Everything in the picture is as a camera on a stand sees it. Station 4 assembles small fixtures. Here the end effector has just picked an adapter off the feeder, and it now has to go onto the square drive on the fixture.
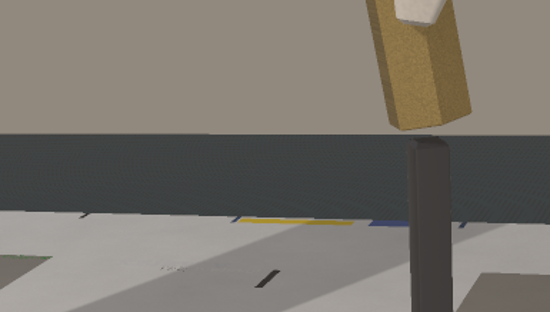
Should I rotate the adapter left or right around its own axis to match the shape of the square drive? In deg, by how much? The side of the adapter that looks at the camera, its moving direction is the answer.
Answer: 0.4° right

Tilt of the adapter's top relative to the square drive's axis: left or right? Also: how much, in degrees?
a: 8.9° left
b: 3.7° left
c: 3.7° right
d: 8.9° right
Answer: a

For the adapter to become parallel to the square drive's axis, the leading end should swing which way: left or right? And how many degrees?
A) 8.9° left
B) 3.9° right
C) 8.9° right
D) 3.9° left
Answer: A

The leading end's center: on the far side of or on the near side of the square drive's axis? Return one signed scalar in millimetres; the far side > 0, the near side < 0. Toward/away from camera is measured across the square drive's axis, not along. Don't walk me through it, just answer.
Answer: -1.3

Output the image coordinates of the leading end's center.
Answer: [430, 119]

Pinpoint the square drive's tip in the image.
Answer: [427, 139]

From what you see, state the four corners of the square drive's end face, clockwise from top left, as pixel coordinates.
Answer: [409, 138], [437, 135], [446, 141], [417, 143]

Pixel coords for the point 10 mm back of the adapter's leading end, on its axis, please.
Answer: [420, 64]

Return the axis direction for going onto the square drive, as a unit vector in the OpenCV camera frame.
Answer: [0.07, 0.95, 0.29]

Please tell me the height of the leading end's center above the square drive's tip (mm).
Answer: 3.8
